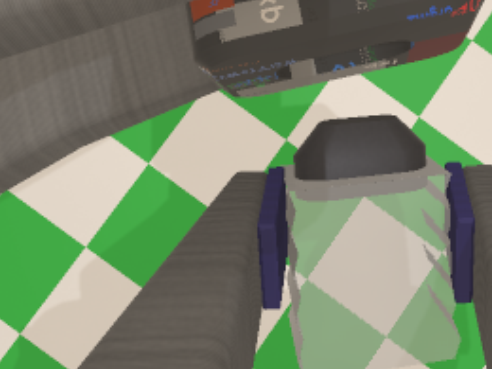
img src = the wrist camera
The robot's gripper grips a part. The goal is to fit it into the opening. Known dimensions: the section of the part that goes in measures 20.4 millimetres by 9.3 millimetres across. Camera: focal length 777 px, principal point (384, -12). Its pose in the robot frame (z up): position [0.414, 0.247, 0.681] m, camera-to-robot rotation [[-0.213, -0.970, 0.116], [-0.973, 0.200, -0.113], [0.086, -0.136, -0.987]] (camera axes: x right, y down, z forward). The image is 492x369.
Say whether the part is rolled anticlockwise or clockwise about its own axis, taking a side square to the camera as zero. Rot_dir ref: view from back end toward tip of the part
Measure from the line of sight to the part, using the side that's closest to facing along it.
clockwise

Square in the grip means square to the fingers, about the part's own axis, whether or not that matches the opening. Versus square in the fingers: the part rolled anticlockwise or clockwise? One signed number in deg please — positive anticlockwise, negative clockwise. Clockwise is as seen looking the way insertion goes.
-9.9

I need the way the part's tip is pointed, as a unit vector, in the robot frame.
[0.98, -0.14, 0.12]

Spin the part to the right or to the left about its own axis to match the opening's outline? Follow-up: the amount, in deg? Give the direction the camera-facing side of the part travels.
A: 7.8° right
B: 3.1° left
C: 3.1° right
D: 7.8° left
D

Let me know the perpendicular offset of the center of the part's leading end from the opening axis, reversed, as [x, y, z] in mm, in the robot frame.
[-0.7, -0.2, -3.6]

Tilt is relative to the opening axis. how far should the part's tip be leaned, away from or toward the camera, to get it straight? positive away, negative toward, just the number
+17.5°

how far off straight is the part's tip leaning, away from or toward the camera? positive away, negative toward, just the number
-17.5°

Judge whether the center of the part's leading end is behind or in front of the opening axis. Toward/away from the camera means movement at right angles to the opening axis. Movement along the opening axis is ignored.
in front

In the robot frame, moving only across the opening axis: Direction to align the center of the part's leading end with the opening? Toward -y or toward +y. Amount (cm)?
-y, 0.02 cm

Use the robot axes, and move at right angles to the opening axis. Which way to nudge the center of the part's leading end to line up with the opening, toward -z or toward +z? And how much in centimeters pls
-z, 0.36 cm

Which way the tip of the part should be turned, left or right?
It should be turned to the left.

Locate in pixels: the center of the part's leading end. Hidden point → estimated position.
(358, 119)

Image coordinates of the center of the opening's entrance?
(345, 60)

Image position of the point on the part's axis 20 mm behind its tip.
(365, 249)

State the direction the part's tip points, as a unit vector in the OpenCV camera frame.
[-0.06, -1.00, 0.01]

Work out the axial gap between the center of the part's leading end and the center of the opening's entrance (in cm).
1.04 cm

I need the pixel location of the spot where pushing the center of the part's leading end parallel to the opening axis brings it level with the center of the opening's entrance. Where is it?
(344, 55)
